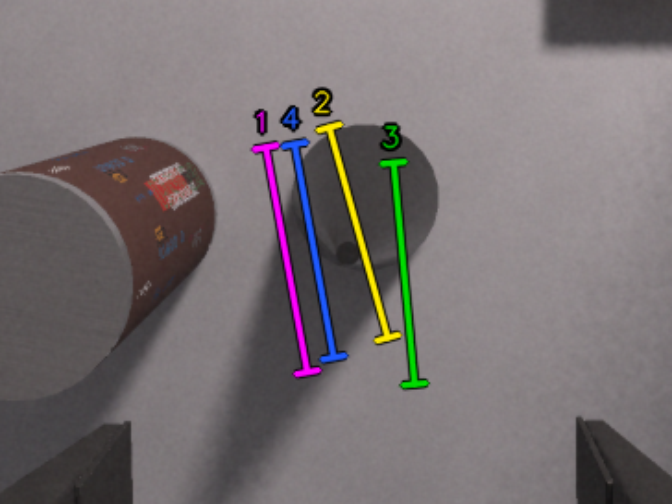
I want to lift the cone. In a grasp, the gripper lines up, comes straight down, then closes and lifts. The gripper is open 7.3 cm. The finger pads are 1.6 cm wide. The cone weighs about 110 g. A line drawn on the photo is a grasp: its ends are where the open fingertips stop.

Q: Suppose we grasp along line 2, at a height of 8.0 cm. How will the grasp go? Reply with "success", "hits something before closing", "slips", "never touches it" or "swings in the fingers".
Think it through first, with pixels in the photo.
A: Open fingertips: (329, 127) and (387, 337)
Way in: clear.
The fingers overlap it by 2.7 cm from their tips.
Width at the pads: 2.0 cm
Once gripped, the pads press on it about 15° from head-on.
Weight: about 110 g
Center of mass: (361, 210), 0.1 cm horizontally from the middle of where it's gripped
The pads can hold that.
Answer: success
